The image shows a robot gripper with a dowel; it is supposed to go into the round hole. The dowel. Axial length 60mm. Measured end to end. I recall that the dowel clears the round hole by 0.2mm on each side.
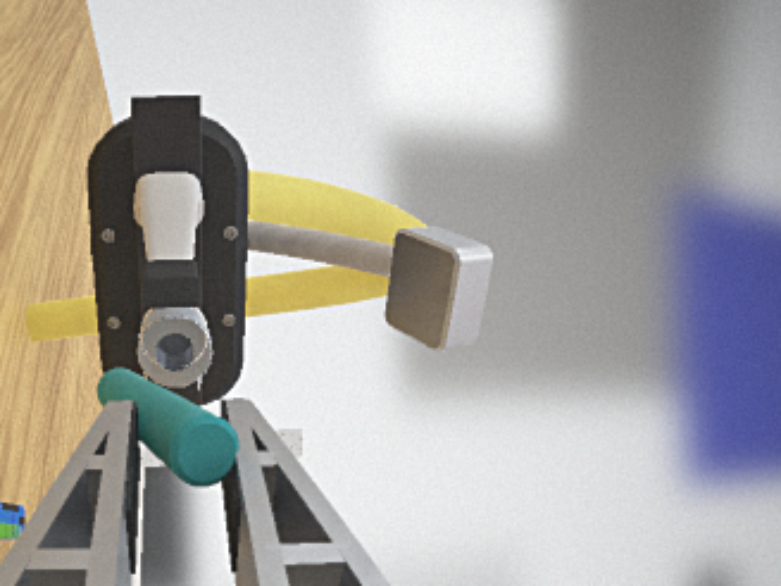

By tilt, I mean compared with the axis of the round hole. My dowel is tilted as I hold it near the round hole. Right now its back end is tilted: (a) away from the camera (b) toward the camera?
b

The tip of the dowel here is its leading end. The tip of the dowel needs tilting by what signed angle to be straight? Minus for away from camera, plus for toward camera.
+12°

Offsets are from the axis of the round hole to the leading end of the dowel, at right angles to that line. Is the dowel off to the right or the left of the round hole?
It's off to the left.

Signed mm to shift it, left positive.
-12.8 mm

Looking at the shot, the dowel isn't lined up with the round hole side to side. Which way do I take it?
Right

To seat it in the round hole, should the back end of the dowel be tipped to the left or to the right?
left

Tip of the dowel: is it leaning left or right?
Left.

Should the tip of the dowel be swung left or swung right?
It should be swung right.

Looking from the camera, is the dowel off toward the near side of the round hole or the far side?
Far side
